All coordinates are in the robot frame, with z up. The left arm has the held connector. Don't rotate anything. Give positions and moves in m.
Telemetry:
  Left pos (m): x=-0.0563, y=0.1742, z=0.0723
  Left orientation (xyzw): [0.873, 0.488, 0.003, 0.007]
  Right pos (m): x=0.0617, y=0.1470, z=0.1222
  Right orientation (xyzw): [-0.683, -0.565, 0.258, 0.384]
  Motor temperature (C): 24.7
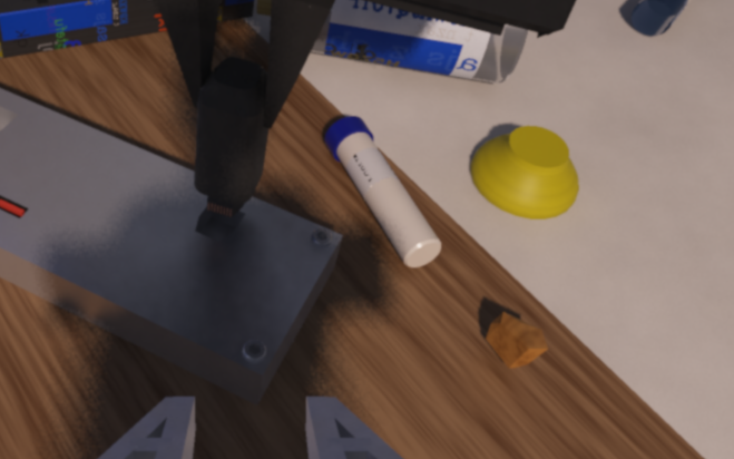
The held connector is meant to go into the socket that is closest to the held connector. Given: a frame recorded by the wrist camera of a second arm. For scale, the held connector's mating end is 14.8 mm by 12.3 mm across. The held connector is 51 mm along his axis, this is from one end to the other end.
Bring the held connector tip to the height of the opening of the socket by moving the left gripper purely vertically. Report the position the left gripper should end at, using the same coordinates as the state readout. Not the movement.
x=-0.0563, y=0.1742, z=0.0642
